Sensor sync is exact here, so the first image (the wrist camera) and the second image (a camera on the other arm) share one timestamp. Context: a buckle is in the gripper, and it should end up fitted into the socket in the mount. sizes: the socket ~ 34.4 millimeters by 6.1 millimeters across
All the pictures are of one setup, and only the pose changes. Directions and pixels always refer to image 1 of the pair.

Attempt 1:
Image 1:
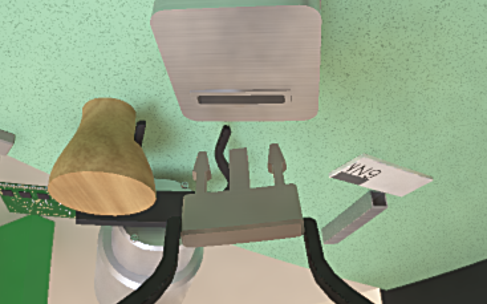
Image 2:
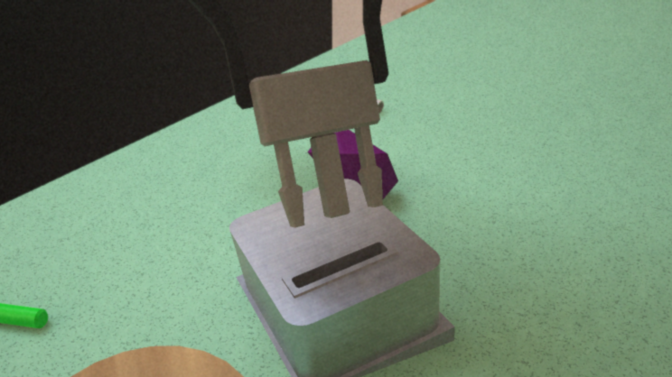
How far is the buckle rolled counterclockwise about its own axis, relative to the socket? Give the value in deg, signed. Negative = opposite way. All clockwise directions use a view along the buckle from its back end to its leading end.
1
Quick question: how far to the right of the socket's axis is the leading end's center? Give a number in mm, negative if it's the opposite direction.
0.5
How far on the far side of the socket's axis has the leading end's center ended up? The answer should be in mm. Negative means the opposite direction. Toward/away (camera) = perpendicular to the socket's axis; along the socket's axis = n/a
2.8
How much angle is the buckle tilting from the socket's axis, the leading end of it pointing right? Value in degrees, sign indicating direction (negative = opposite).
-4
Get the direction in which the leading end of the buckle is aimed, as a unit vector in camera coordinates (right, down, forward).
[-0.01, -0.42, 0.91]

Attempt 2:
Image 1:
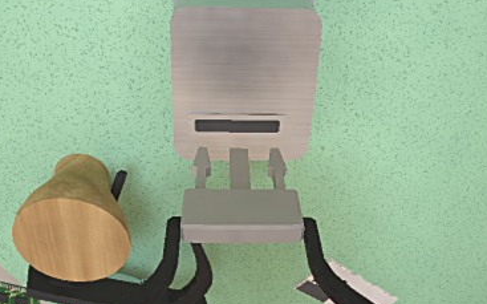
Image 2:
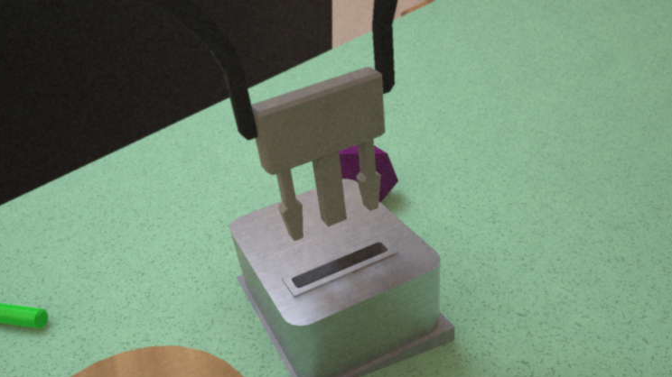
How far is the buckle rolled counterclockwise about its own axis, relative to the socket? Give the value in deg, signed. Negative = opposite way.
0
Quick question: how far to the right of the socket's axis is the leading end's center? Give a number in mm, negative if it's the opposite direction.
0.0
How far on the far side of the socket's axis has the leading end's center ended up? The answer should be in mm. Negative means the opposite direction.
0.0
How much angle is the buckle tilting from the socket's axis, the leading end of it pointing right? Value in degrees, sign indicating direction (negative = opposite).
0
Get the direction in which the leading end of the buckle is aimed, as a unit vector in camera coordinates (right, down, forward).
[-0.01, -0.42, 0.91]

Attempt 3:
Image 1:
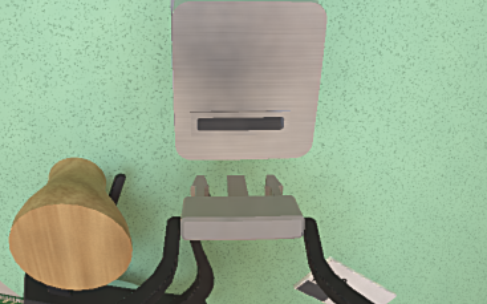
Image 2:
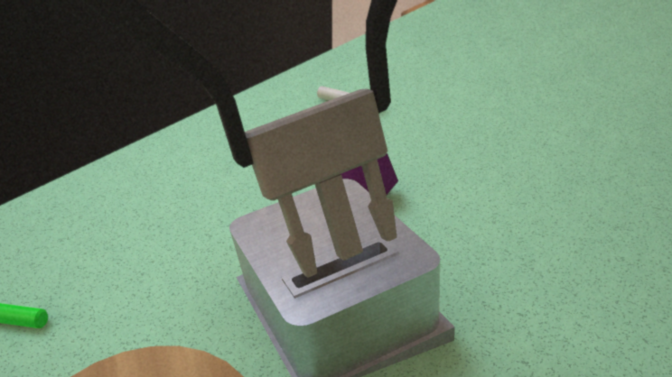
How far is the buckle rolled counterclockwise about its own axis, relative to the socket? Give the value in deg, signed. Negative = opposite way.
0
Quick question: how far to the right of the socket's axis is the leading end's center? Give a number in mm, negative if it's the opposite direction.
-5.0
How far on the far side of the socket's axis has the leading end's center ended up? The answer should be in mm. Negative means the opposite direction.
14.9
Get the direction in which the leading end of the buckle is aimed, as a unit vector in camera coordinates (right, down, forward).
[-0.04, -0.10, 0.99]

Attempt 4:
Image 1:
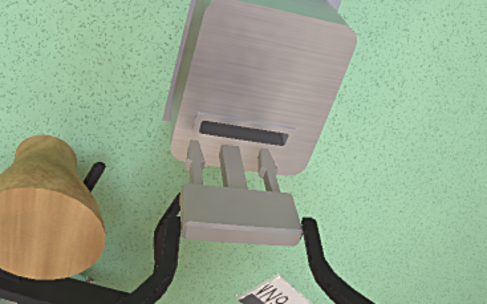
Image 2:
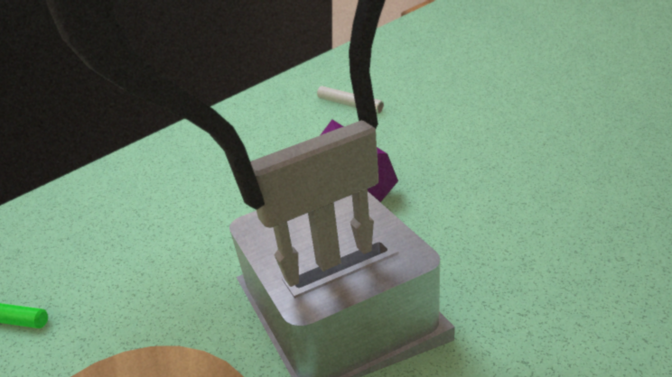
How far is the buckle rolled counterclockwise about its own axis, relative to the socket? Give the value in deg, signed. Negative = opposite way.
2
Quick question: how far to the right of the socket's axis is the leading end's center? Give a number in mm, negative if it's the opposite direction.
-6.9
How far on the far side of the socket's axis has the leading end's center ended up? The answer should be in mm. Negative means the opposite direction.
1.4
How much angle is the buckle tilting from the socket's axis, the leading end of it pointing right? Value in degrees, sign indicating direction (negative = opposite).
0
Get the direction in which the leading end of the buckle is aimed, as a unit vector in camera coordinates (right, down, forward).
[-0.10, -0.46, 0.88]

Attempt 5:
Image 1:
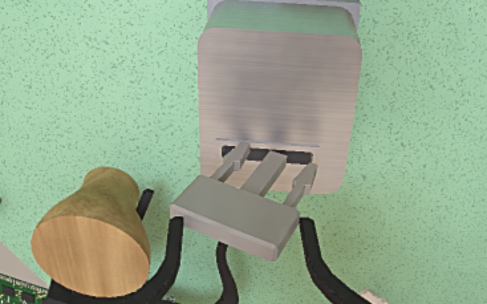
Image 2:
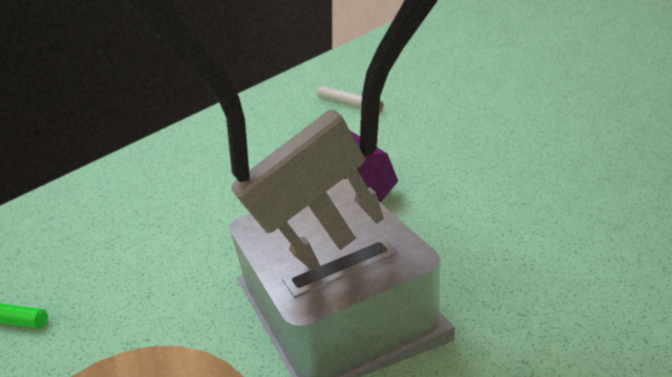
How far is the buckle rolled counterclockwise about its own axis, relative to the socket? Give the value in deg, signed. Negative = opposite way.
-1
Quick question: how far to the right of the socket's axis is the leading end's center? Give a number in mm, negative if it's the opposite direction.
4.4
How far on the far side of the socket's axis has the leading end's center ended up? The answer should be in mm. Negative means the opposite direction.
-3.6
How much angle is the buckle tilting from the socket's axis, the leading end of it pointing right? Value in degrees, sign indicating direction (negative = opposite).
21
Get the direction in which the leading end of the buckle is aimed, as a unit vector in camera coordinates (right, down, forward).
[0.48, -0.39, 0.78]

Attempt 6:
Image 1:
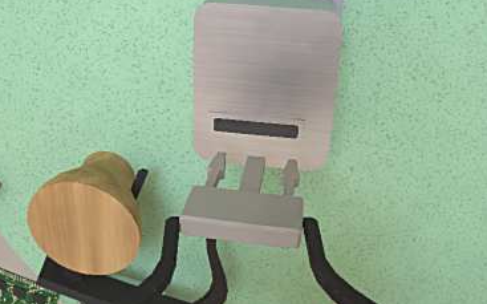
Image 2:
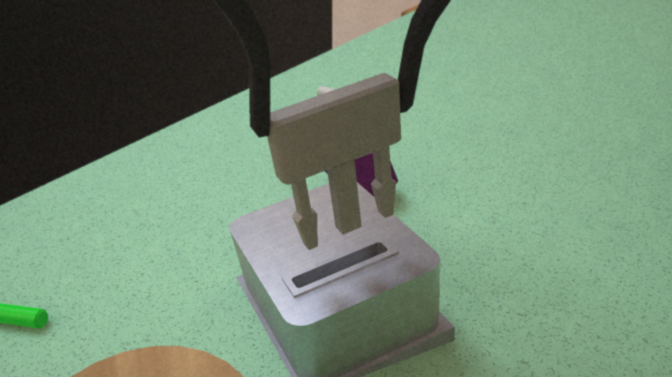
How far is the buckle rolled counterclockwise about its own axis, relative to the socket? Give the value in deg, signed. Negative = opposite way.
0
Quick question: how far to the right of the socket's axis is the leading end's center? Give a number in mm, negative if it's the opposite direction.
3.1
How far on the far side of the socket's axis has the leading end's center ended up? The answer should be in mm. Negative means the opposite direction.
4.6
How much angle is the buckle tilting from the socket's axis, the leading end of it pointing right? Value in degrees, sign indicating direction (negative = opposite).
1
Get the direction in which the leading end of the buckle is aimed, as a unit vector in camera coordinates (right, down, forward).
[0.17, -0.33, 0.93]
